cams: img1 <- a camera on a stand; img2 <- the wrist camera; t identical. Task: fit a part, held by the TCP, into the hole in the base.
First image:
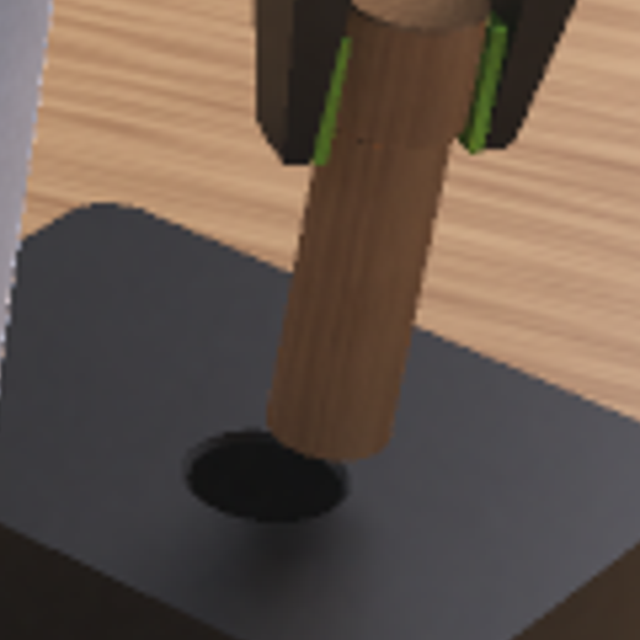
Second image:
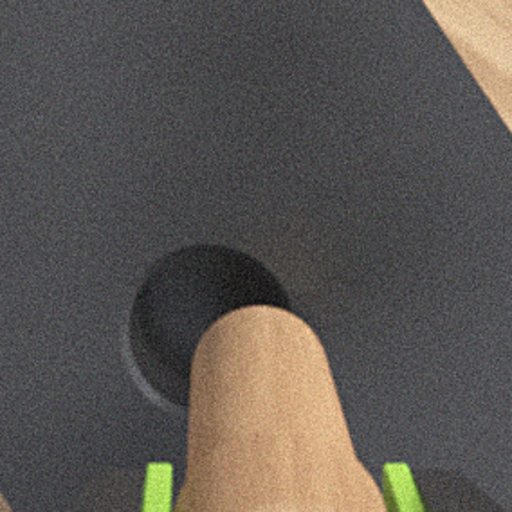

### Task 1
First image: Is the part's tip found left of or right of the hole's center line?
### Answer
Right

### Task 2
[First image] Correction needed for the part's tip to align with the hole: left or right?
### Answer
Left

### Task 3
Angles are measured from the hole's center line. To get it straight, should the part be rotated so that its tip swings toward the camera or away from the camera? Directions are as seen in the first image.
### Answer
Toward the camera

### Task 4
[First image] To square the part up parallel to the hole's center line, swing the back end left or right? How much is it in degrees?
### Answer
3.4° left

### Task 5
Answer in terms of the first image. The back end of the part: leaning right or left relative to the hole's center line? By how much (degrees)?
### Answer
3.4° right
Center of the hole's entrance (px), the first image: (265, 475)
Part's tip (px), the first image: (328, 425)
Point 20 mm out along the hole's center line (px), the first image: (281, 340)
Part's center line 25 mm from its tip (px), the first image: (361, 257)
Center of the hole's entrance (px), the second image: (207, 332)
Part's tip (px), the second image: (259, 374)
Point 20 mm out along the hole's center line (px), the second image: (199, 372)
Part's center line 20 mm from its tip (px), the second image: (266, 432)
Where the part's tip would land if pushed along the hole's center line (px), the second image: (259, 357)
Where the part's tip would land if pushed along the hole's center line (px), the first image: (321, 482)

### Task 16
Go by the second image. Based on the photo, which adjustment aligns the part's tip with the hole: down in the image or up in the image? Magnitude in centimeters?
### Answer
0.3 cm up

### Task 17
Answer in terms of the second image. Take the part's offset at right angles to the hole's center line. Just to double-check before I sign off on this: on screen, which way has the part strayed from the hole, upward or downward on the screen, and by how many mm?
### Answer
Downward, 3 mm
